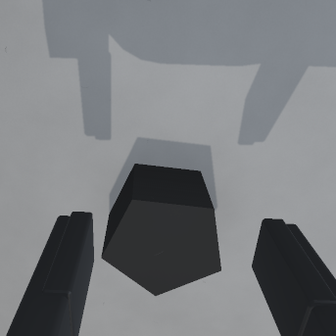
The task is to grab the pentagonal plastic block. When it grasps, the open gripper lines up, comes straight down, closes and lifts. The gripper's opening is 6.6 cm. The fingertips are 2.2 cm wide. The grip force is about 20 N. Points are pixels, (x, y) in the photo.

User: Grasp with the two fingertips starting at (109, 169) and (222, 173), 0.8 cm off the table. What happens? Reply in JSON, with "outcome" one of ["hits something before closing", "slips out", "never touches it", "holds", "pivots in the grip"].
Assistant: {"outcome": "holds"}
